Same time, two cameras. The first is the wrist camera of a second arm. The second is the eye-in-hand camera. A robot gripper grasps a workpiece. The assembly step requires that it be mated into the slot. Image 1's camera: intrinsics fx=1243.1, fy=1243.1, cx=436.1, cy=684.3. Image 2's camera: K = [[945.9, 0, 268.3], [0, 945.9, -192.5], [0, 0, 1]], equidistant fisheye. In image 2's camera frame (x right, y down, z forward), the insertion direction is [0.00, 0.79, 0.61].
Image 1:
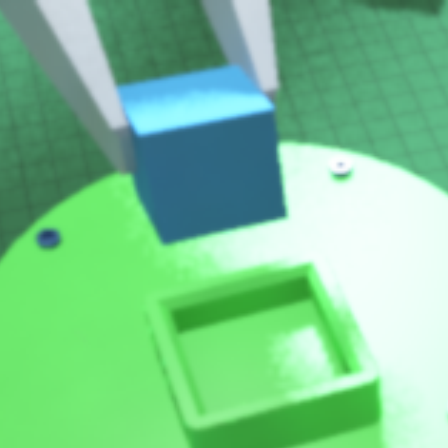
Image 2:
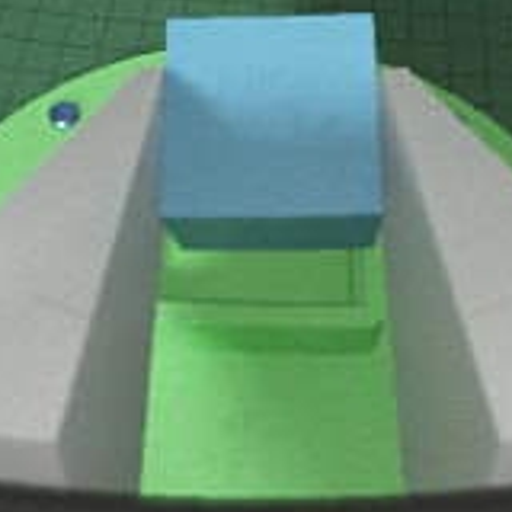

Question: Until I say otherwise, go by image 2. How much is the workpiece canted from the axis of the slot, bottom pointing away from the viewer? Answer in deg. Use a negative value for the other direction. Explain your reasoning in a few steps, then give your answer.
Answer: Bottom at [277, 162]
20 mm back along its center line: [270, 117]
If it were straight, that would be at [279, 80]
The difference has a component of 33.5 px toward the viewer
At about 6.58 px/mm, that's 33.5 / 6.58 = 5.1 mm
Its upper end leans asin(5.1 / 20) = 15° that way, so its bottom points away from the viewer
Final answer: 15

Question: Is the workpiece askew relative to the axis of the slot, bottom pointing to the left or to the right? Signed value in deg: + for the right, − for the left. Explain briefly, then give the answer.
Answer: Bottom at [277, 162]
20 mm back along its center line: [270, 117]
If it were straight, that would be at [279, 80]
The difference has a component of 8.8 px to the left
At about 8.14 px/mm, that's 8.8 / 8.14 = 1.1 mm
Its upper end leans asin(1.1 / 20) = 3° that way, so its bottom points to the right
Final answer: 3

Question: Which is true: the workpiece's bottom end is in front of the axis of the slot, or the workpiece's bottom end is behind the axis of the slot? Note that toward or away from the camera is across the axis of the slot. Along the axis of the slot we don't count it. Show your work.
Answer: Image 2: bottom at [277, 162], slot at [253, 207]
Image 1: bottom at [210, 207], slot at [258, 335]
Let g be the gap along the axis, d the offset away from image 2's camera, and s the offset to the right in image 2
s ≈ 3.7 mm
In image 2 it looks 6.4 mm out along the axis: 0.47 g + 0.88 d - 0.02 s = 6.4
In image 1 it looks 26.3 mm out along the axis: 0.72 g - 0.68 d - 0.13 s = 26.3
Solving: g = 29.3 mm, d = -8.3 mm
Final answer: In front

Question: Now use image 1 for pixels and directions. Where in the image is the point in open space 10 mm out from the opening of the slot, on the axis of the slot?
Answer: [252, 301]

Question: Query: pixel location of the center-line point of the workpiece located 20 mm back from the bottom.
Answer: [192, 107]

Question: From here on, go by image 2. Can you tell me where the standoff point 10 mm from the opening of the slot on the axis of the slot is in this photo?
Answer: [253, 178]

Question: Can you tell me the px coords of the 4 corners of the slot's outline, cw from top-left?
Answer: [165, 123], [349, 129], [353, 296], [146, 289]

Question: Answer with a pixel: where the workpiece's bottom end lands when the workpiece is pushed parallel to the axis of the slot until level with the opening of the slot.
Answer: [275, 250]

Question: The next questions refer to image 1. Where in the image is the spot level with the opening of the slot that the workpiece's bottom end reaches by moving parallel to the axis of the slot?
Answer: [231, 314]

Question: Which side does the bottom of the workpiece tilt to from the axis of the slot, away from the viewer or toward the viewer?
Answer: Toward

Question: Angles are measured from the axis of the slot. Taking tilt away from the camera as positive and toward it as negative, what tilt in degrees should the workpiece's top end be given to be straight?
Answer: -15°

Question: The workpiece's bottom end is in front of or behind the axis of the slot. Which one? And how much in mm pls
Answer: Behind, 7.6 mm
